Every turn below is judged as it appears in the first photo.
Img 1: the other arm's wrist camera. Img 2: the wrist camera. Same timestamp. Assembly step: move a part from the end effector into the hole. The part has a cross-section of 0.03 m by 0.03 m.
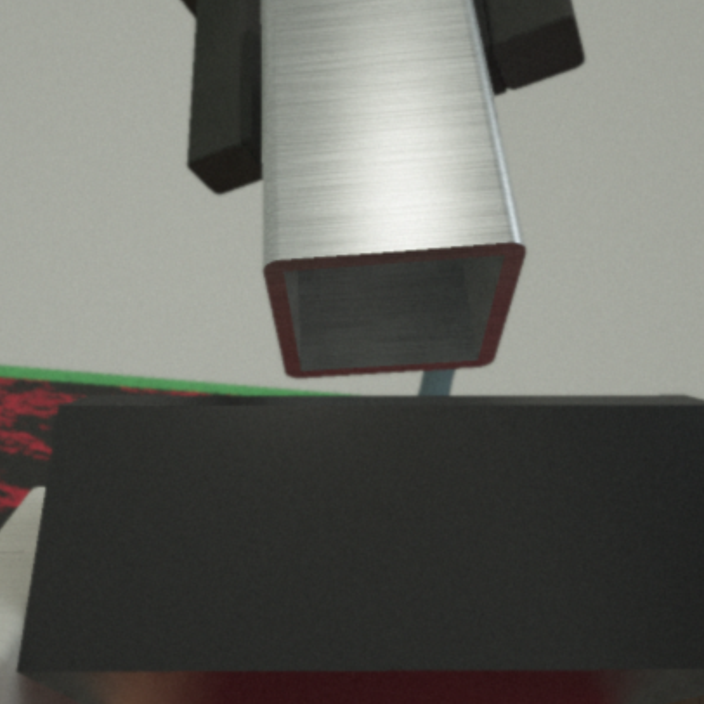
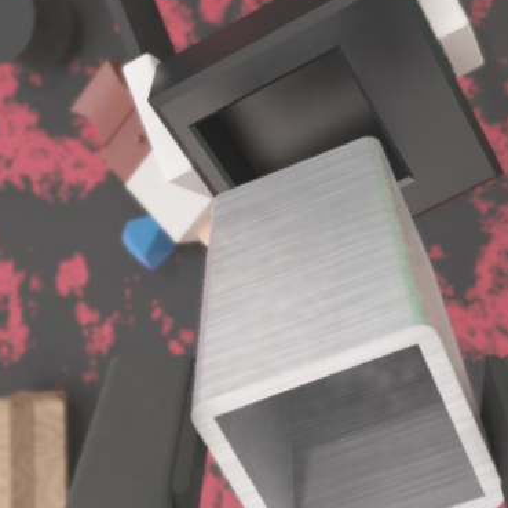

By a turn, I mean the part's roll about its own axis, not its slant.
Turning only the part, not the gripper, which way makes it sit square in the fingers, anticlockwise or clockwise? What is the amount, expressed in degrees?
22.6 degrees anticlockwise
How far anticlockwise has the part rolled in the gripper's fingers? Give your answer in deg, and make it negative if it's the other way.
-22.6
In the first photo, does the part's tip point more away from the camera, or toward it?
toward
